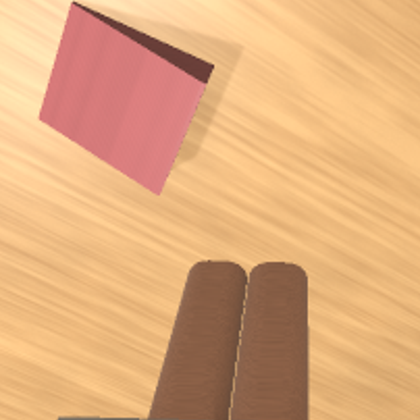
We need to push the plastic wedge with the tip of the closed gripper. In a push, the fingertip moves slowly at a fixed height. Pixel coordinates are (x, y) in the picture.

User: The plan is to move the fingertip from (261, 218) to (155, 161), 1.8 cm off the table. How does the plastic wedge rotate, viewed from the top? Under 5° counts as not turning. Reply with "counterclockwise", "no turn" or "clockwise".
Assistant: clockwise
